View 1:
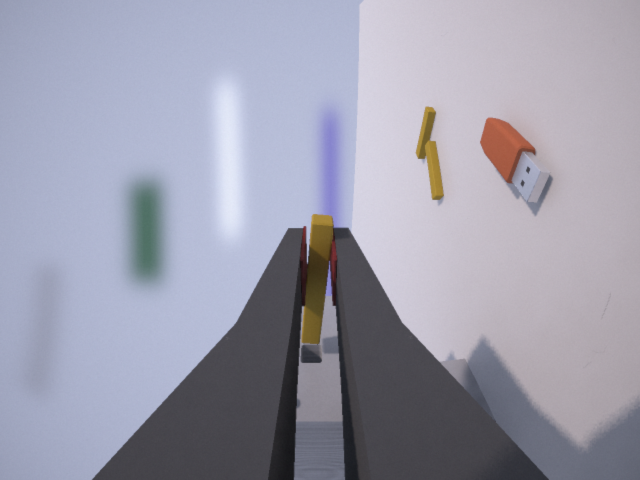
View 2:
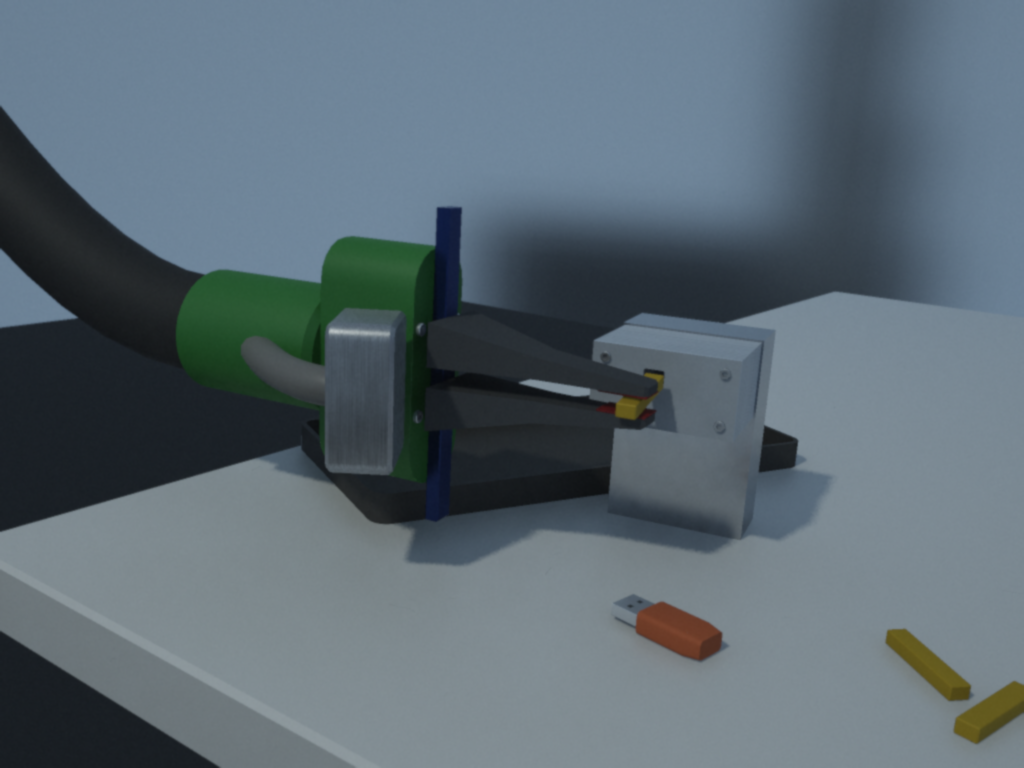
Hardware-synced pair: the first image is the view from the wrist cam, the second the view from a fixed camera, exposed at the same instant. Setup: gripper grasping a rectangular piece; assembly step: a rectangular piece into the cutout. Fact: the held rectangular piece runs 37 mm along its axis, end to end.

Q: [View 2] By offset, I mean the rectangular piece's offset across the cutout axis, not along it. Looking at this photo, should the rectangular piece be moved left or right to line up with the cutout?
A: It should be moved left.
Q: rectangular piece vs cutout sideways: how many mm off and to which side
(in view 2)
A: 2 mm, right
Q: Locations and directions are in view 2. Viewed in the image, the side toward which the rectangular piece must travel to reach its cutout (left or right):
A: Left
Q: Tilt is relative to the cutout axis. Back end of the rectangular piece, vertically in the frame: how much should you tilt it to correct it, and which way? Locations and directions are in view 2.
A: 5.6°, up
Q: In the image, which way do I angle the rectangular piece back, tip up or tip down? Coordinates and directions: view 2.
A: Tip down
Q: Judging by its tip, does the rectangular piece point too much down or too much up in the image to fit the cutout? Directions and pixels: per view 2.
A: up
